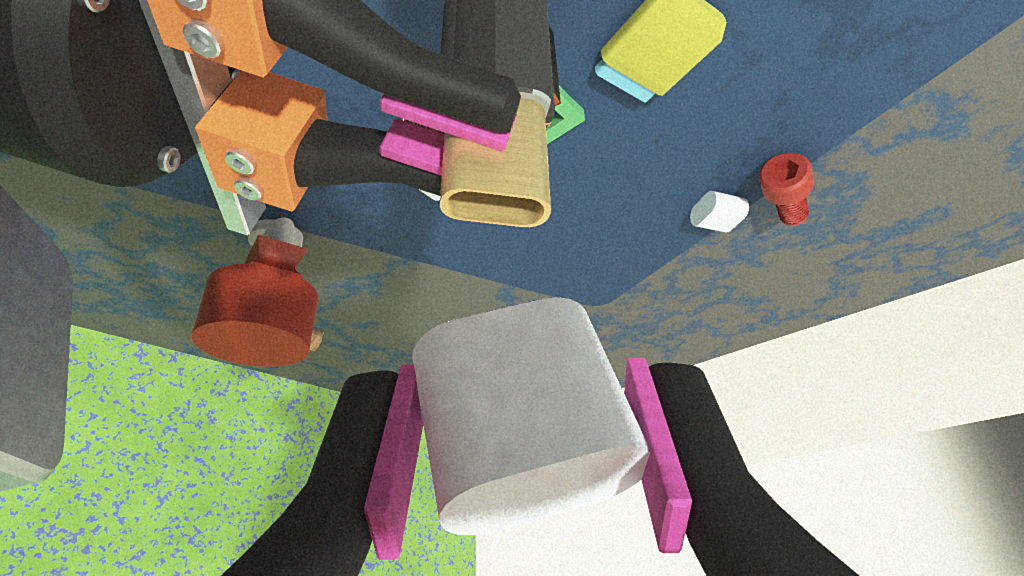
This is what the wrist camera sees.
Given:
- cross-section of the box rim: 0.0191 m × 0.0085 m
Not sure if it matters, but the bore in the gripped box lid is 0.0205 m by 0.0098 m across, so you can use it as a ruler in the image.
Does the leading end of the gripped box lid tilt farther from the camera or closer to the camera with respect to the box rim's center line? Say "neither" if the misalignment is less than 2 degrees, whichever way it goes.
Farther
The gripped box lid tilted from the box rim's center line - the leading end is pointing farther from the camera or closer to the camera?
Farther
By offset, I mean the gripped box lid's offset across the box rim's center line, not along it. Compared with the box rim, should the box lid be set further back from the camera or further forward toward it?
Further back
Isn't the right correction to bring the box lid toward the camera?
No
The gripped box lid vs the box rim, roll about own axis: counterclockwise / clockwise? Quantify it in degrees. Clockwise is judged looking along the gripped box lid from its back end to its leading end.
Counterclockwise, 13 degrees
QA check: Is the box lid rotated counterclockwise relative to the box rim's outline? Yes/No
Yes
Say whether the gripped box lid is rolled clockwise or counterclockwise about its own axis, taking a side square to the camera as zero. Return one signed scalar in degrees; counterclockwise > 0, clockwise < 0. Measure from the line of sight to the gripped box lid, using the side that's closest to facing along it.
-6
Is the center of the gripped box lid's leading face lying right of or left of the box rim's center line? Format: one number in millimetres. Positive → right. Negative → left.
0.8
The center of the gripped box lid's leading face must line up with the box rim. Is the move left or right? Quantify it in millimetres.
Left, 0.8 mm
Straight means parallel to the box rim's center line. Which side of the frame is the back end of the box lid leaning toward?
Right
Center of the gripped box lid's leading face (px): [501, 340]
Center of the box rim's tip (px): [495, 208]
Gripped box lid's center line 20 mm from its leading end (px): [543, 475]
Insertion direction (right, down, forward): [-0.01, -0.86, 0.51]
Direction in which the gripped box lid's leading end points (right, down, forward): [-0.25, -0.70, 0.67]
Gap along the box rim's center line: 27.7 mm
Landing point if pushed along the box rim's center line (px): [500, 185]
